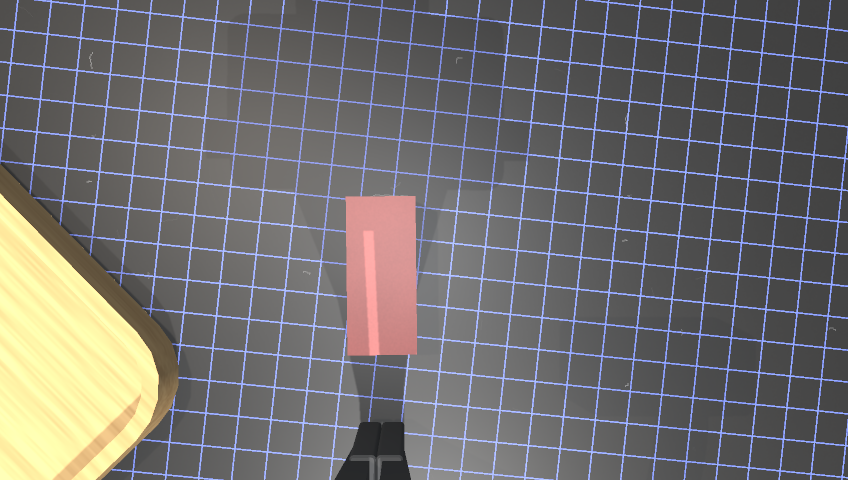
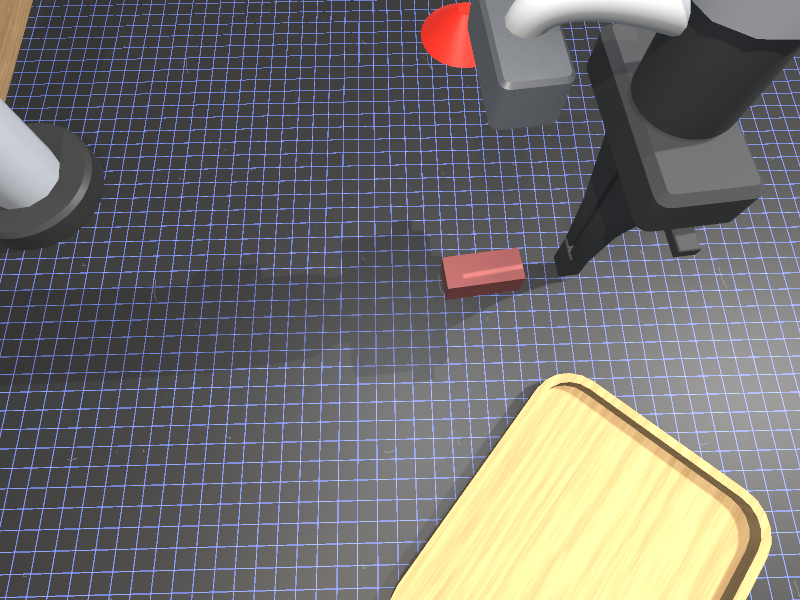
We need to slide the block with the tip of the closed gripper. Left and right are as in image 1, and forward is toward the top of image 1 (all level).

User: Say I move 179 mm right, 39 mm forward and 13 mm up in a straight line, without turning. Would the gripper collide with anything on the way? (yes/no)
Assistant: no
